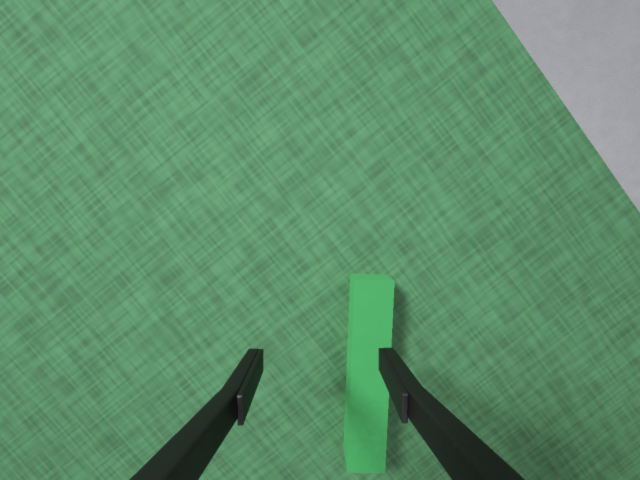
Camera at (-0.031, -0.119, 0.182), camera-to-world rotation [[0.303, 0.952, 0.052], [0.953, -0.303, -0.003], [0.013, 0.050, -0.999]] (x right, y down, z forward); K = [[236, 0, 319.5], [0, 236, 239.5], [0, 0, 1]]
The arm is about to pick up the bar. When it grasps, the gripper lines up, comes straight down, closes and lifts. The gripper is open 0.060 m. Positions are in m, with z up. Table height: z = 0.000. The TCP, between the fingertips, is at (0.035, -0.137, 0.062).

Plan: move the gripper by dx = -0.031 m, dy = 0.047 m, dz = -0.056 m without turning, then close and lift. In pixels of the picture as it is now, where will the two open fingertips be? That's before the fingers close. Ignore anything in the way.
(326, 260) and (406, 260)

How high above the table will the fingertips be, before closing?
0.006 m

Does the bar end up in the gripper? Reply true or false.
false

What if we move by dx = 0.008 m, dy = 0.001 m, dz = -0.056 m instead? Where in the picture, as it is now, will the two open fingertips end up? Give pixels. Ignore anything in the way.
(284, 328) and (363, 327)

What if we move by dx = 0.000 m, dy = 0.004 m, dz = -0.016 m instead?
(275, 342) and (377, 341)

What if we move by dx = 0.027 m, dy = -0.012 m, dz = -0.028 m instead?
(268, 380) and (361, 379)

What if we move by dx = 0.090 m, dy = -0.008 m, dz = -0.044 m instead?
(305, 444) and (387, 443)

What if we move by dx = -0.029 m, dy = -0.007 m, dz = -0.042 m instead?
(254, 290) and (341, 290)

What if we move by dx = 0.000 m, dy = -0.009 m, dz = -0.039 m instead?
(263, 331) and (350, 331)

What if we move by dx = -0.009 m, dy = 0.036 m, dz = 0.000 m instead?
(324, 323) and (439, 322)
